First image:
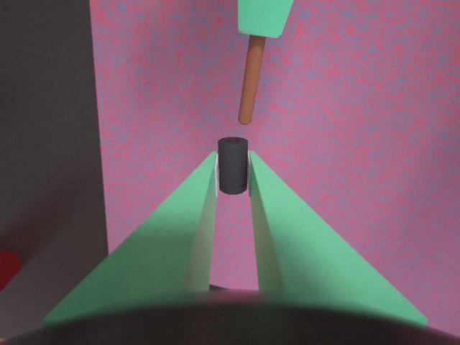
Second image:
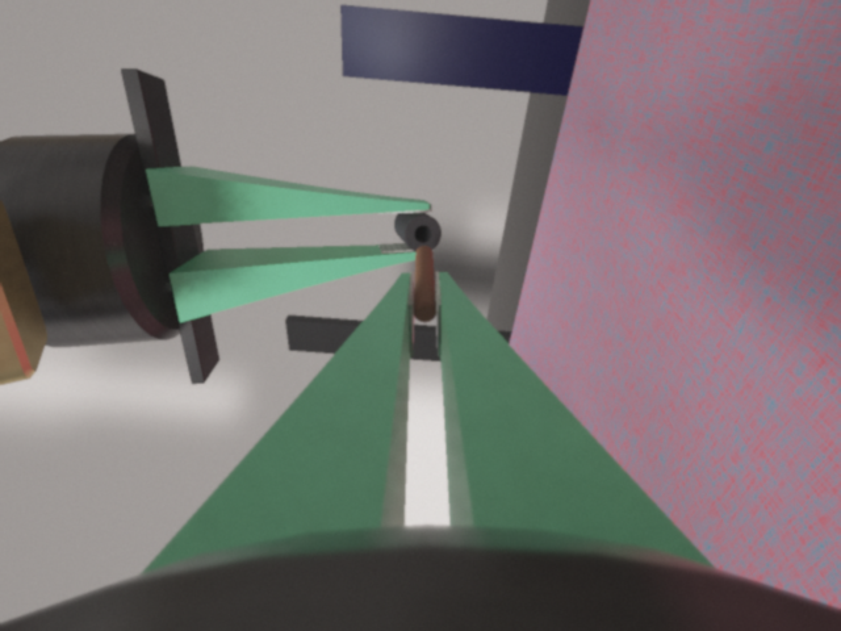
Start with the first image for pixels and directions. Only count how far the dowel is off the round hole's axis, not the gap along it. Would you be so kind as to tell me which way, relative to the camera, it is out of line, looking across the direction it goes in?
Toward the camera
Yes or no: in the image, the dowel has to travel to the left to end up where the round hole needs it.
Yes
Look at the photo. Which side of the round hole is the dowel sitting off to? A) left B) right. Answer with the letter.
B
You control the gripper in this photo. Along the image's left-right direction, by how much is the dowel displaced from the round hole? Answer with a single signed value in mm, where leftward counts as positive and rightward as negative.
-5.8 mm
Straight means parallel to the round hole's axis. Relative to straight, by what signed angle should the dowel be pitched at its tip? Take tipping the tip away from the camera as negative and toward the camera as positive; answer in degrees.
+12°
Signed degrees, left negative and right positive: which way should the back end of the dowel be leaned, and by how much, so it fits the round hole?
-7°
